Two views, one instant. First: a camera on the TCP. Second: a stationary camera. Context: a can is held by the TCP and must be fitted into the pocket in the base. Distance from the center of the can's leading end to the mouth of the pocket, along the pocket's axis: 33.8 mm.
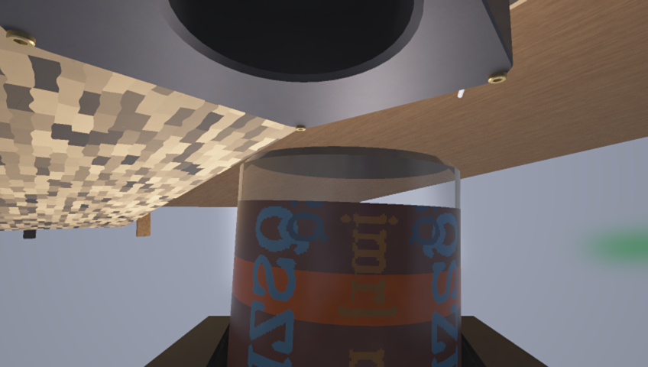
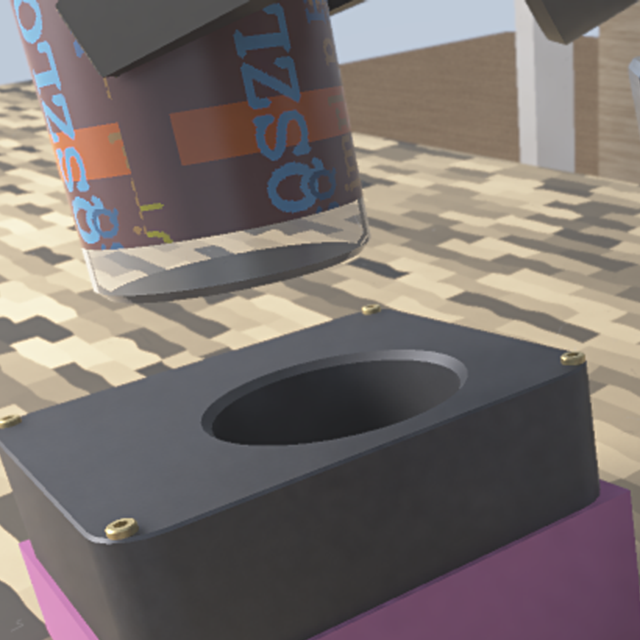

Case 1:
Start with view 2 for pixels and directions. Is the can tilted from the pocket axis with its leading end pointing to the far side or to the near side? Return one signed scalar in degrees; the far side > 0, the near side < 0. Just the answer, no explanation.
-2

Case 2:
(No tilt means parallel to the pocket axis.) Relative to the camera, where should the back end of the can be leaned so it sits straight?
Toward the camera

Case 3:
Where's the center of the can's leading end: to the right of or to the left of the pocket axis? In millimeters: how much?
left, 15 mm

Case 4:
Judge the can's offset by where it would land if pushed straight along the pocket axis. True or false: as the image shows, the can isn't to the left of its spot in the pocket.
False

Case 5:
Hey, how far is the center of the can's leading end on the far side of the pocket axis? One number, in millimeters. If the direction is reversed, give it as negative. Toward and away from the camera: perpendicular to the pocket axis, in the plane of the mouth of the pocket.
-10
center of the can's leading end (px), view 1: (347, 167)
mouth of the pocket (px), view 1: (294, 28)
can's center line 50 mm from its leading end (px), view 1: (341, 356)
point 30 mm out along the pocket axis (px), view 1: (292, 144)
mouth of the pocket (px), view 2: (335, 392)
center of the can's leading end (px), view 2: (237, 270)
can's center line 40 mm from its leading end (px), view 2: (189, 66)
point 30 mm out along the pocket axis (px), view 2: (308, 265)
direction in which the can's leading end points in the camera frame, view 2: [0.15, 0.92, 0.36]
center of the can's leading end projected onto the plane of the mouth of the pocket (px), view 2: (273, 419)
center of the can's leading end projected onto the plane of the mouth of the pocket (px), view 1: (347, 52)

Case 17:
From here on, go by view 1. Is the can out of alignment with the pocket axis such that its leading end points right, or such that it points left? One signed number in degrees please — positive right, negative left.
2

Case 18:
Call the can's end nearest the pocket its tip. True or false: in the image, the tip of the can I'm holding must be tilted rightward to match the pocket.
False
